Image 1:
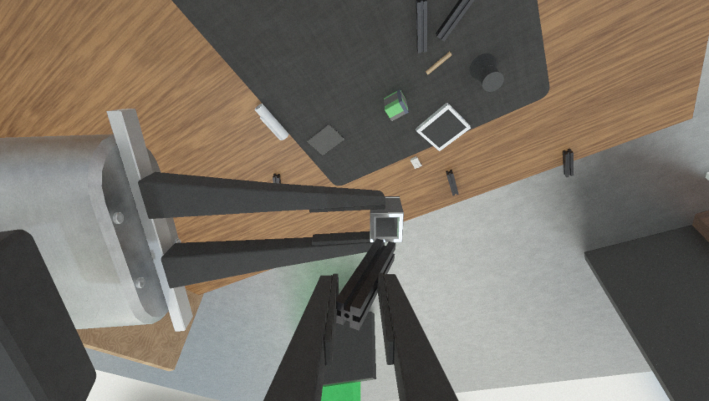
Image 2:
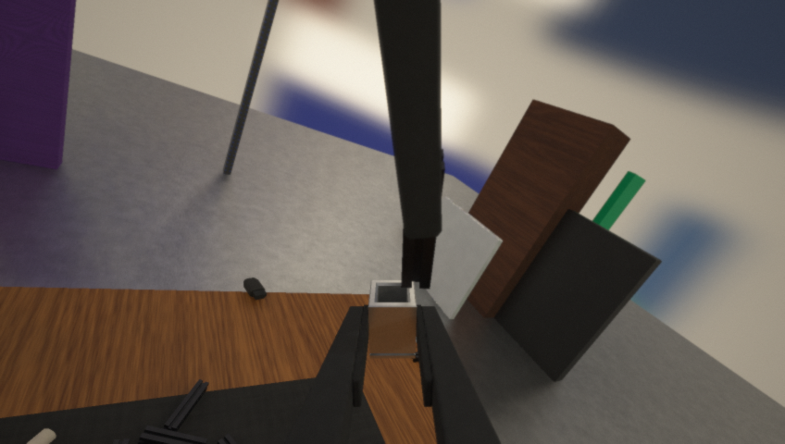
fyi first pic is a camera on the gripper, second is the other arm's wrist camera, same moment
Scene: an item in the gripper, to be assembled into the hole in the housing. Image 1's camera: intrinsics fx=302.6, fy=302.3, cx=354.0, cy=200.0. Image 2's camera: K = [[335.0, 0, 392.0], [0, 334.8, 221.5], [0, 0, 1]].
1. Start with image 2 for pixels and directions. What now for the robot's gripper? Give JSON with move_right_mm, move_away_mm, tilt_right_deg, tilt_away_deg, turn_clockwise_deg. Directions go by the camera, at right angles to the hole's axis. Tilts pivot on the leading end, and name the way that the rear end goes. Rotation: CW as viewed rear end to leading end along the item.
{"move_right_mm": -8.3, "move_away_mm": 0.5, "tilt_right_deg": -1, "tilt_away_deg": 19, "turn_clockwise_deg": -4}
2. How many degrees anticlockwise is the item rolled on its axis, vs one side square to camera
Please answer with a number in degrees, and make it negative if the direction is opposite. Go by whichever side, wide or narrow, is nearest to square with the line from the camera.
3
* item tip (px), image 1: [385, 249]
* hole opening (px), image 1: [386, 228]
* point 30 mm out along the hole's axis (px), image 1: [390, 260]
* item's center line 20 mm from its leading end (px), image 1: [372, 271]
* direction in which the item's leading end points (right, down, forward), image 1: [0.37, -0.35, 0.86]
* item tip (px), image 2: [415, 276]
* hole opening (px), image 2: [392, 292]
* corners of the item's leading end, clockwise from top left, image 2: [402, 265], [429, 266], [429, 289], [401, 287]
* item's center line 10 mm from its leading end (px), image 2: [417, 258]
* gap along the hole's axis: 7.0 mm
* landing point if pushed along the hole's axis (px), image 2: [415, 293]
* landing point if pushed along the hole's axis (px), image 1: [384, 242]
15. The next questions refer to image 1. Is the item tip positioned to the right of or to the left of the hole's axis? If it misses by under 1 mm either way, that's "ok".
left
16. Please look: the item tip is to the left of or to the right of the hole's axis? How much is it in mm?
1.8 mm left
